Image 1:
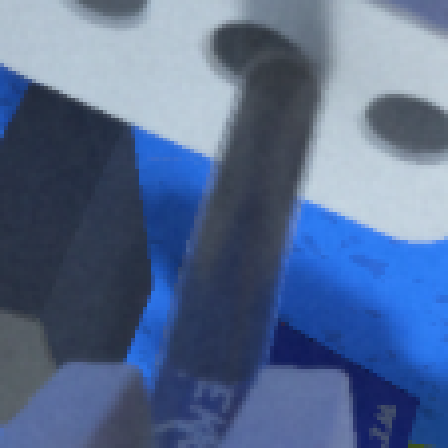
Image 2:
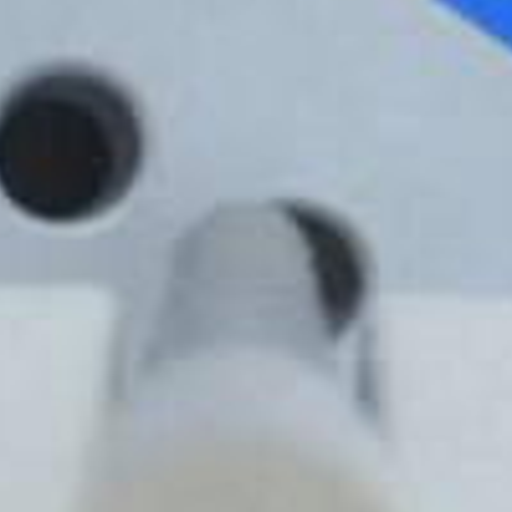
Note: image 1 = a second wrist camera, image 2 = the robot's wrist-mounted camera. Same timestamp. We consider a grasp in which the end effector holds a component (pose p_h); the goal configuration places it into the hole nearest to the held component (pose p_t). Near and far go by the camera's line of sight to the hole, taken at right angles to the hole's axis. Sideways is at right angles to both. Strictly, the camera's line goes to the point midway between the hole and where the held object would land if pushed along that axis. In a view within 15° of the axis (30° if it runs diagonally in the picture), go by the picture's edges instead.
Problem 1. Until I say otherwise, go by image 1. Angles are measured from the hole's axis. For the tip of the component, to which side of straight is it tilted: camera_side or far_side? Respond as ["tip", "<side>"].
["tip", "far_side"]
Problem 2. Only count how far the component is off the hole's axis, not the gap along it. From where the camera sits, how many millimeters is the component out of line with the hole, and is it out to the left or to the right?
3.5 mm, to the right
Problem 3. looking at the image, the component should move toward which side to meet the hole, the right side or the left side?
the left side
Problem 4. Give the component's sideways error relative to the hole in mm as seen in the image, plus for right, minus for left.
+3.5 mm
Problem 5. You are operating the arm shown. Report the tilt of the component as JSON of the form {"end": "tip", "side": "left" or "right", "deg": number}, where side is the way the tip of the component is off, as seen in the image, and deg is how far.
{"end": "tip", "side": "left", "deg": 4}
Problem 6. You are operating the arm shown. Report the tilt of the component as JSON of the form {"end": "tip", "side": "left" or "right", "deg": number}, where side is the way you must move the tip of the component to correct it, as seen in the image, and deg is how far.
{"end": "tip", "side": "right", "deg": 4}
